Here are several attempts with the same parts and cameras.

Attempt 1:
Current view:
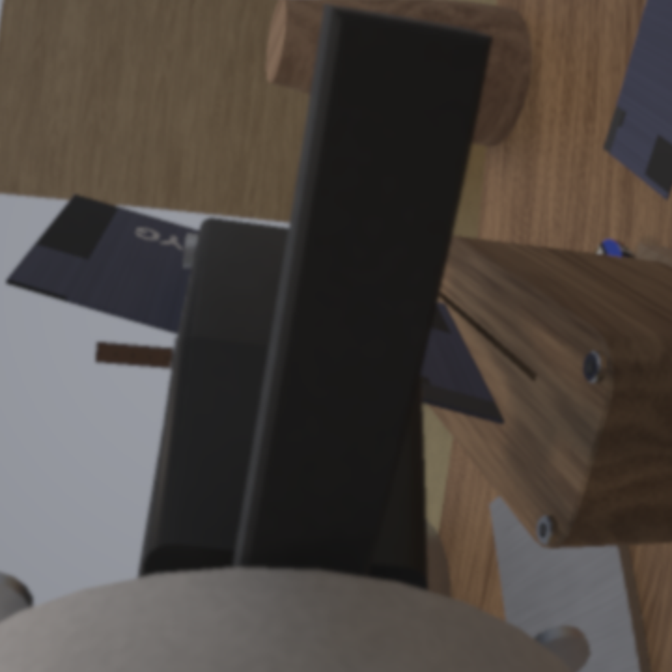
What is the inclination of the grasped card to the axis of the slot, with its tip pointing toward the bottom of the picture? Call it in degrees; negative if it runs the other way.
11.2

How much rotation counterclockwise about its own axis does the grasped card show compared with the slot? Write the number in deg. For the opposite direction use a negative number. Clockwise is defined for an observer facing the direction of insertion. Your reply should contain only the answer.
-5.3

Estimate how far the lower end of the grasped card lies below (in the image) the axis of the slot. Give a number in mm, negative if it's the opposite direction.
5.4

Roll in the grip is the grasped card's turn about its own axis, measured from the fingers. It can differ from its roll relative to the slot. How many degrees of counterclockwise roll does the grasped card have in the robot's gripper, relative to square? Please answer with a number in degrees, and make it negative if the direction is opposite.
0.7

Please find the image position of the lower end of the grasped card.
(471, 356)

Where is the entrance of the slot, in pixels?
(482, 331)

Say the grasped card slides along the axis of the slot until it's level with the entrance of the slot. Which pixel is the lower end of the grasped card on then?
(517, 359)

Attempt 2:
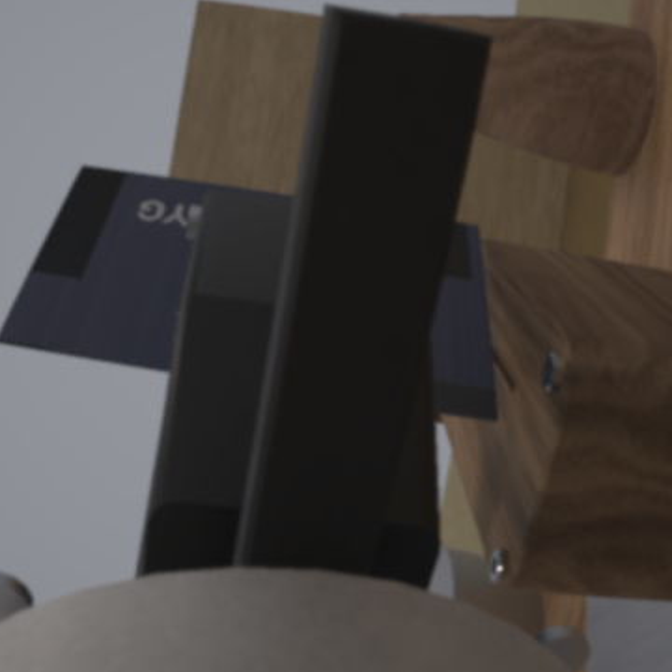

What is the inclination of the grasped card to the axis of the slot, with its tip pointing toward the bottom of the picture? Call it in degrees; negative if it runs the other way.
0.0

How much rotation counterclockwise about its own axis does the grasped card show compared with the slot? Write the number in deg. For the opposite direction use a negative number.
-26.8

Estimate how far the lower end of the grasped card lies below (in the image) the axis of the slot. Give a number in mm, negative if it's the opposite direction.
-5.3

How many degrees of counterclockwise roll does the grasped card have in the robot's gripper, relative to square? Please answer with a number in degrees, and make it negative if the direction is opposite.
-20.5

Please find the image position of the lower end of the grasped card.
(488, 312)

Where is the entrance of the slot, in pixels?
(485, 339)

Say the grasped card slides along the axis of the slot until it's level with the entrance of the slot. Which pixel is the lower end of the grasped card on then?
(495, 313)

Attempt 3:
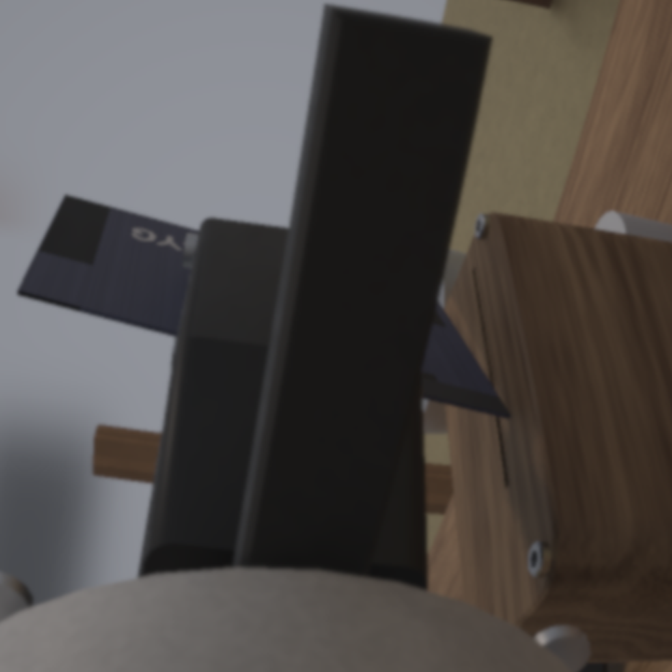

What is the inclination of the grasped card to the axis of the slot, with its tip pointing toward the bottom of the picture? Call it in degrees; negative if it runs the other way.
7.1

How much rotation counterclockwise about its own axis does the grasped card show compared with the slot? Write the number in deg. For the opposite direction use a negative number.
23.7

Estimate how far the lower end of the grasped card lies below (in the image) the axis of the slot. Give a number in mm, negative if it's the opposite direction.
-2.8

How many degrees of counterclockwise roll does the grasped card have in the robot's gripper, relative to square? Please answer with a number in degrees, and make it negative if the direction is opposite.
-0.3

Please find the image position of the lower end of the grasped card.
(468, 350)

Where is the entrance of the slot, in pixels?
(489, 367)

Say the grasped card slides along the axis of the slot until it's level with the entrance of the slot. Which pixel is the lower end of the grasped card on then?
(479, 351)

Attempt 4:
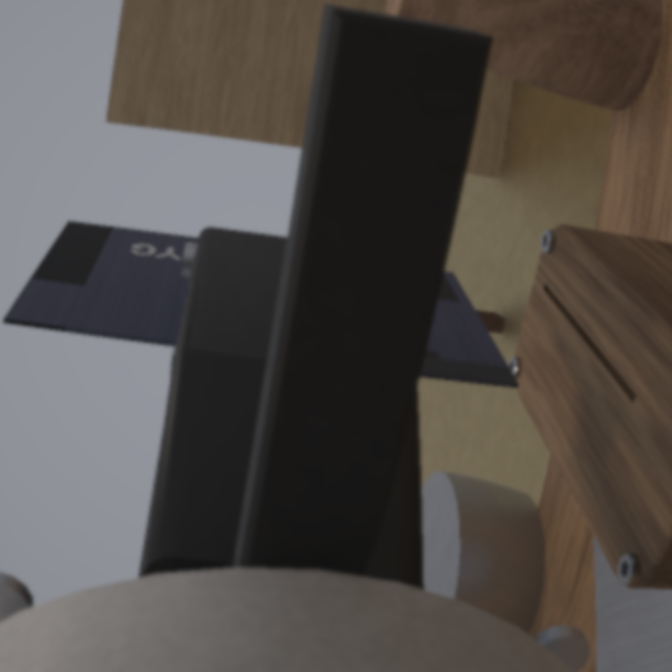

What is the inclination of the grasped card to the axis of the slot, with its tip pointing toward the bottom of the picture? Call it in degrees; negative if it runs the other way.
0.0

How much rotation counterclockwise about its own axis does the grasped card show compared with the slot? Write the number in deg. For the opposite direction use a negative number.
0.0

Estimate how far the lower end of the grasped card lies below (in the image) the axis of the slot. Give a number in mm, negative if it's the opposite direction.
0.0

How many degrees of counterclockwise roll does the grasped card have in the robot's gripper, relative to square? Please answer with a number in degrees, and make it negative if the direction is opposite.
0.0

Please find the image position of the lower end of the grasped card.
(482, 322)

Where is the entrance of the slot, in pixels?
(584, 335)

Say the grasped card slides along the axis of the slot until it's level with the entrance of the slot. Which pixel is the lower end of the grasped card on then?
(584, 335)

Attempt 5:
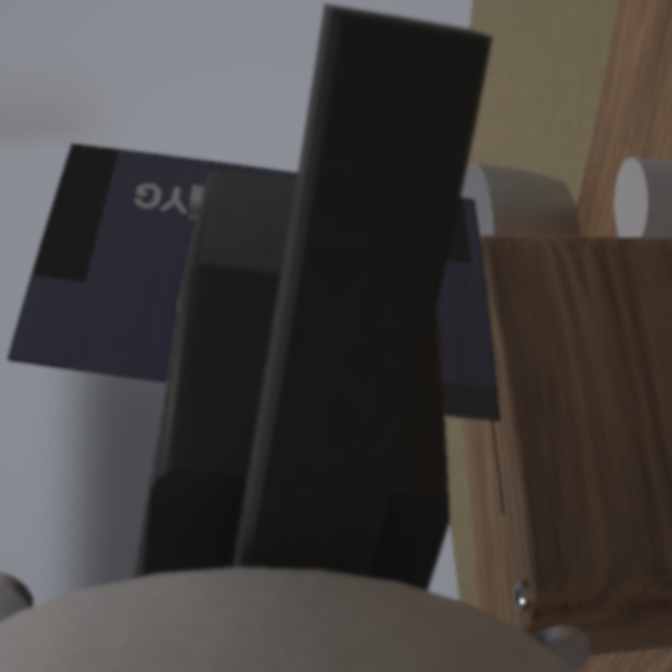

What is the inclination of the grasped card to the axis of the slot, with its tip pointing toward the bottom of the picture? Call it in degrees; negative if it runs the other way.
6.9

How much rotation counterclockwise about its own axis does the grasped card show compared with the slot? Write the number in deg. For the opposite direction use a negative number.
1.7

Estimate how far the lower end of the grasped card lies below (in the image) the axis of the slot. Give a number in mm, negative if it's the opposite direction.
-18.5

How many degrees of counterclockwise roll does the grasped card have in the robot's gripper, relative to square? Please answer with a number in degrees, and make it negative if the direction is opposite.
-30.1

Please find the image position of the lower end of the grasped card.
(487, 300)

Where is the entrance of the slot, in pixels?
(488, 392)

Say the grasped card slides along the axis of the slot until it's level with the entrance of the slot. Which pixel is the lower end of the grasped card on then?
(502, 300)

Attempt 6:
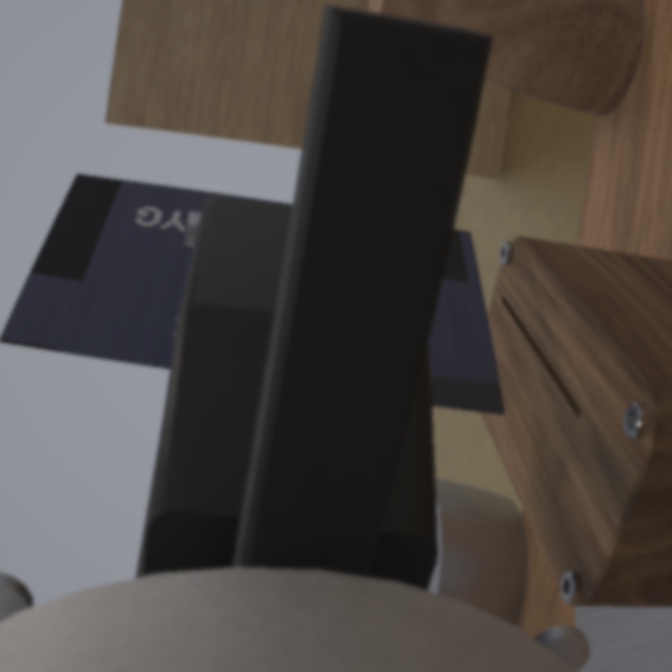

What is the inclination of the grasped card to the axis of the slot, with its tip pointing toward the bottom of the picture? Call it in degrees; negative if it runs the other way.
0.8

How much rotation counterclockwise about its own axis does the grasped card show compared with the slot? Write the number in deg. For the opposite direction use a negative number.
-17.1

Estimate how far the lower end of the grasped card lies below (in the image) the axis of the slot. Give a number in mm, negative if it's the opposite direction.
-5.9

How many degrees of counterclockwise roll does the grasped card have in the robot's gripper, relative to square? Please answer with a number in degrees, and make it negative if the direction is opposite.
-17.1

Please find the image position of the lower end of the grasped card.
(486, 312)

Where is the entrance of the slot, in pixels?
(536, 349)

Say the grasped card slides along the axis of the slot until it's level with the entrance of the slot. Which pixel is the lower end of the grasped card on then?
(549, 320)

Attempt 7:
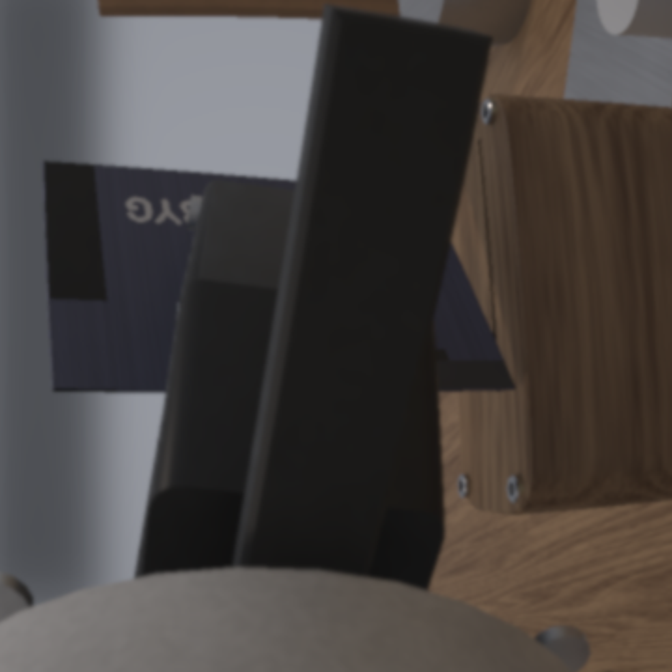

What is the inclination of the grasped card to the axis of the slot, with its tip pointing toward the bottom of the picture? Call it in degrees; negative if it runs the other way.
2.6

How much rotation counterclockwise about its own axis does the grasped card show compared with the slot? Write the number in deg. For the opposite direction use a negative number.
30.3

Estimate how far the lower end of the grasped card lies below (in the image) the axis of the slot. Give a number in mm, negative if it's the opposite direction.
4.5

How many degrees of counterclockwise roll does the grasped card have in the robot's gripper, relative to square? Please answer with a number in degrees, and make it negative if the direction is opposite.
-25.9

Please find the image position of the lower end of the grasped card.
(469, 283)

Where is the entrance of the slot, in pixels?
(489, 261)

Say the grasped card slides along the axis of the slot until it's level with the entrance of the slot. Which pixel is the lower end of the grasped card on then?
(491, 283)

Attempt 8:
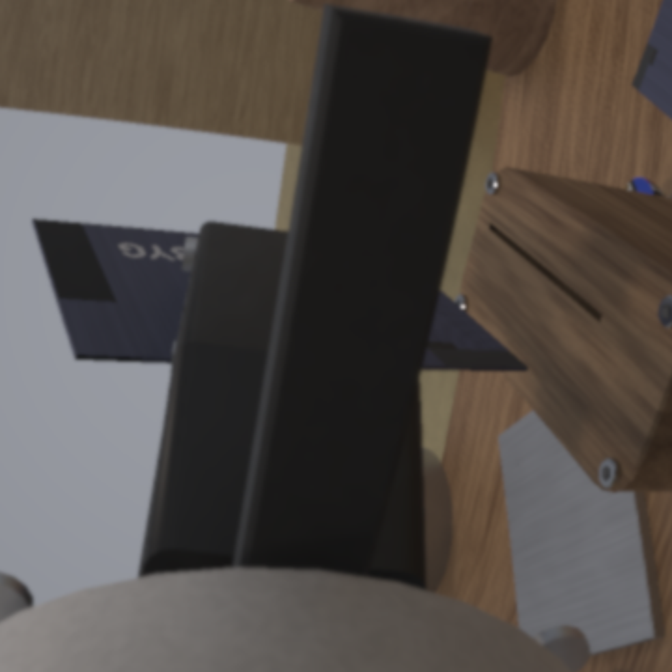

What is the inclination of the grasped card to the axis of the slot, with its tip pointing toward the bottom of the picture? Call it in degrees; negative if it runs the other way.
-1.5

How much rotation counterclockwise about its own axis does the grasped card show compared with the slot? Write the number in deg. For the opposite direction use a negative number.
-2.5

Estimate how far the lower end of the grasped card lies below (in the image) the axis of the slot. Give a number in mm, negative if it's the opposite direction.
10.3

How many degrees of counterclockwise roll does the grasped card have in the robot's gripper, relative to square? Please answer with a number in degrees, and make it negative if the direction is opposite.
-3.3

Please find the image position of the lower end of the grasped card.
(456, 305)

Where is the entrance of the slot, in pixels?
(539, 266)

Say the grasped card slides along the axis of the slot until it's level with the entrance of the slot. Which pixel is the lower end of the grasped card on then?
(525, 312)
